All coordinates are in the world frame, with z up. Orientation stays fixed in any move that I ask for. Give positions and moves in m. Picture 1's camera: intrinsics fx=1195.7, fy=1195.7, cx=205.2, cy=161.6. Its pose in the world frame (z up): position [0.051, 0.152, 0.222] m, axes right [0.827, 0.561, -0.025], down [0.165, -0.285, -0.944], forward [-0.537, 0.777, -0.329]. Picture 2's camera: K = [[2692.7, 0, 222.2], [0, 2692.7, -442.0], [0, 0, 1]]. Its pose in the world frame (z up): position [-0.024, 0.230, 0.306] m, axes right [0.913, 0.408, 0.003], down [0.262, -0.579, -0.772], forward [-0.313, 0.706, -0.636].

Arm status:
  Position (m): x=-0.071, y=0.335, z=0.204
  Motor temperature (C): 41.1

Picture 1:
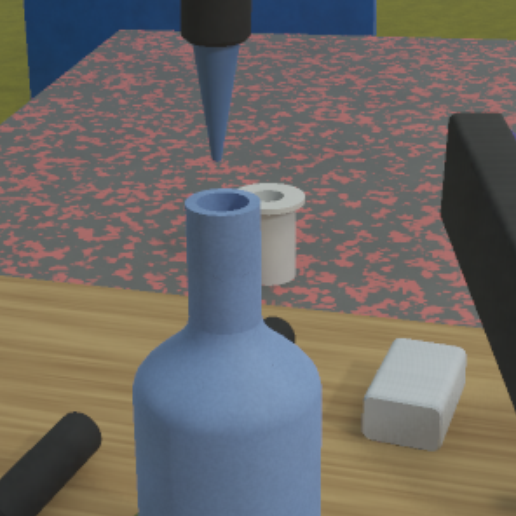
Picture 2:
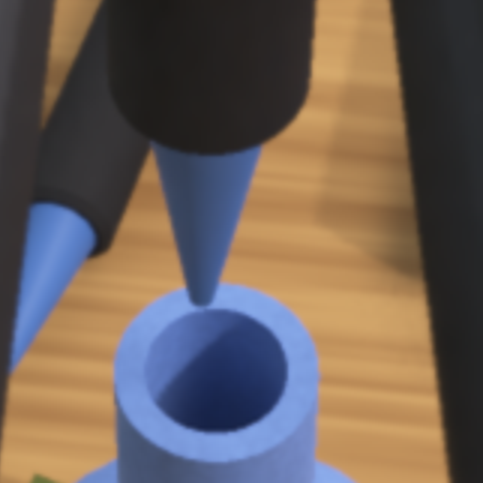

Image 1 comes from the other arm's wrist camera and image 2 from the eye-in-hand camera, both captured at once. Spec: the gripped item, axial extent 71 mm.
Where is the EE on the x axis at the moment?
-0.071

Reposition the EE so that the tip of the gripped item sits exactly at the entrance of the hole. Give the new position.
x=-0.070, y=0.335, z=0.196

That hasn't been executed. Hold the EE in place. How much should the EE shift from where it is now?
x=0.000, y=0.000, z=0.000
